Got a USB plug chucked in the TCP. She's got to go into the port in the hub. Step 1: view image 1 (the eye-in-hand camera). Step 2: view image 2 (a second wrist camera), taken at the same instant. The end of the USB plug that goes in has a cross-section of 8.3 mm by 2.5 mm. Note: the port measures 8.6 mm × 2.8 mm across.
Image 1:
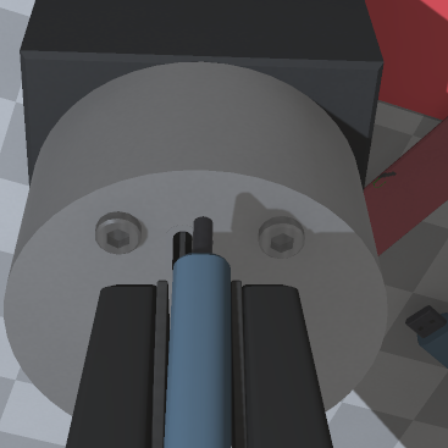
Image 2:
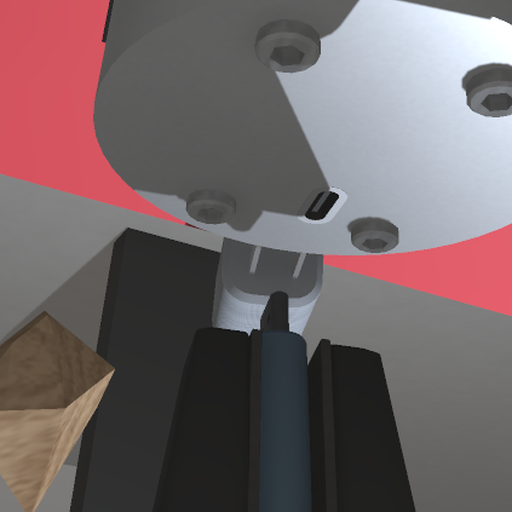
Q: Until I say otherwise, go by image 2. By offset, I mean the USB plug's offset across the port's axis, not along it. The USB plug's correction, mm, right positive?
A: 5.7 mm
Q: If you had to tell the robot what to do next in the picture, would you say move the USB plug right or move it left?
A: I'd say move it right.
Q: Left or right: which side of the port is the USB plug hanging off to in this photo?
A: left
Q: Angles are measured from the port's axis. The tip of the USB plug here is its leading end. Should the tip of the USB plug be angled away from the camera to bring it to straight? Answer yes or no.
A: no
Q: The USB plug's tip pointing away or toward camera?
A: away
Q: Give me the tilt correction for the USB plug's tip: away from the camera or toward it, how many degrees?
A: Toward the camera, 10°
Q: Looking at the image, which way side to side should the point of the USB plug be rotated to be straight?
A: Right
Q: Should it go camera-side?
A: Yes.
